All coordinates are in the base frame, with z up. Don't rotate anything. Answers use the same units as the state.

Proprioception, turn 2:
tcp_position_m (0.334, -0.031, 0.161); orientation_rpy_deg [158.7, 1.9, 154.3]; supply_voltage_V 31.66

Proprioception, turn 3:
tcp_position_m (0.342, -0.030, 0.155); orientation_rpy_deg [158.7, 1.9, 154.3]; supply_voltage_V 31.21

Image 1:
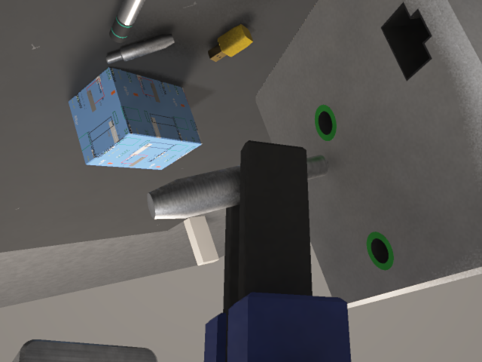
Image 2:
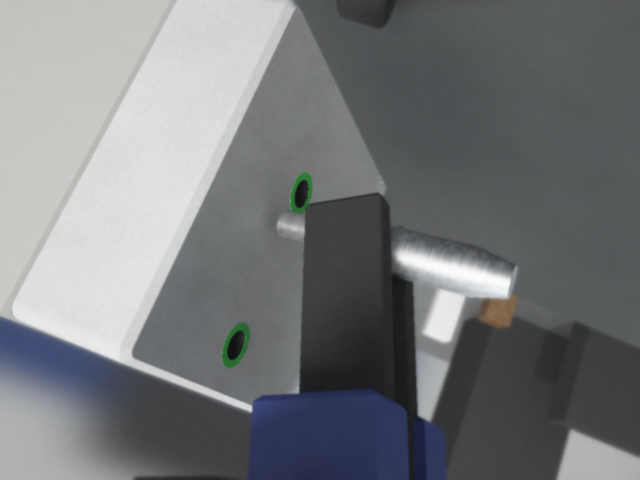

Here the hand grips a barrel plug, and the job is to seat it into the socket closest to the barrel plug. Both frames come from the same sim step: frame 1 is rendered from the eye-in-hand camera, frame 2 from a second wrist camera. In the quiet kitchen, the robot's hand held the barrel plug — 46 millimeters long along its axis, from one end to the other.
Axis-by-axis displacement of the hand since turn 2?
(0.008, 0.001, -0.006)
